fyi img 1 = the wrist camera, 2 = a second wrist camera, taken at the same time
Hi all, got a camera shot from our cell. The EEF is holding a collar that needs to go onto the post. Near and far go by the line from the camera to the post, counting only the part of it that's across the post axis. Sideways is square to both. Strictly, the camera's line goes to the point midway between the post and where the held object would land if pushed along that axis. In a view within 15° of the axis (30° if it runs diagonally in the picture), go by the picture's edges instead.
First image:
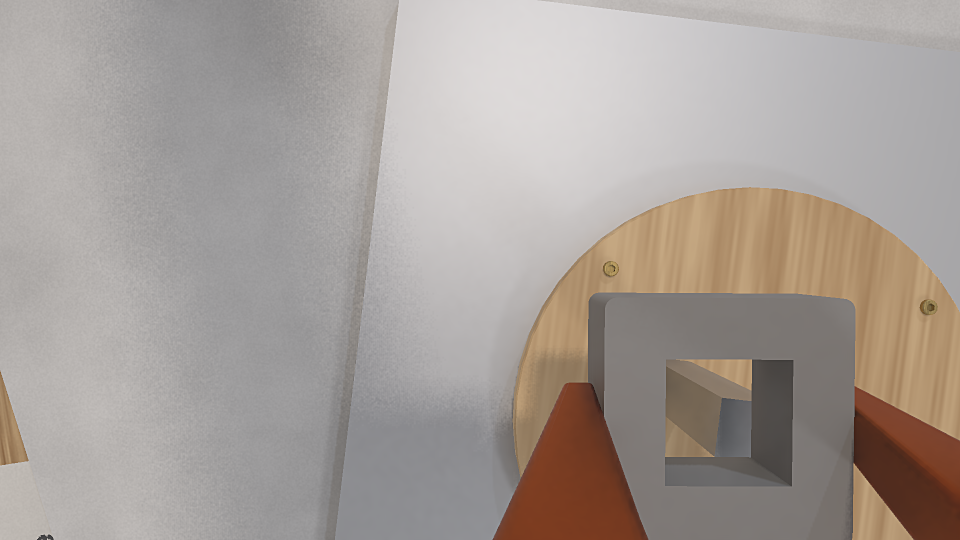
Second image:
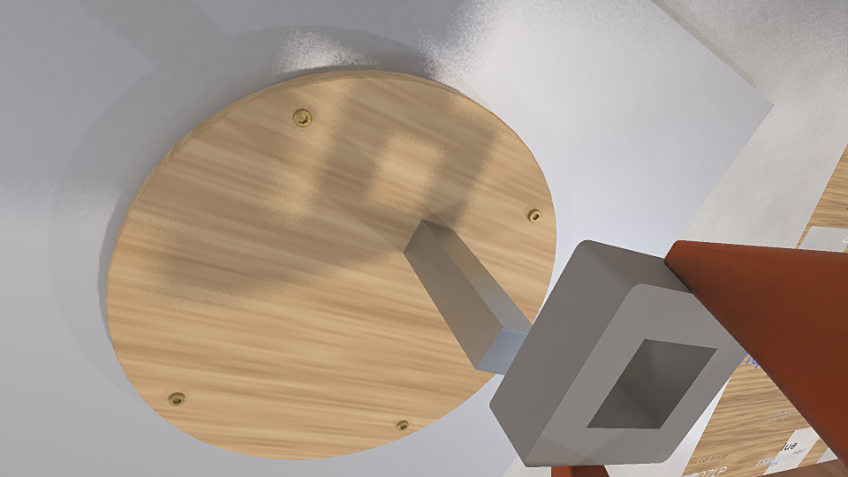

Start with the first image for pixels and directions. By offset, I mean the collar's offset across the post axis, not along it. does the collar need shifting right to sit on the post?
yes
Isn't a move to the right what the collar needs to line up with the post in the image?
Yes
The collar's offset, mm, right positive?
-15.2 mm
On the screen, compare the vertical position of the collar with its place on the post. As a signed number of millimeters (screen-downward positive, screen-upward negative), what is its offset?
-8.9 mm
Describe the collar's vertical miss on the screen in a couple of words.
Too far up
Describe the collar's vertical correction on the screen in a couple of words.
Move it down
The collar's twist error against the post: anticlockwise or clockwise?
The twist error is anticlockwise.
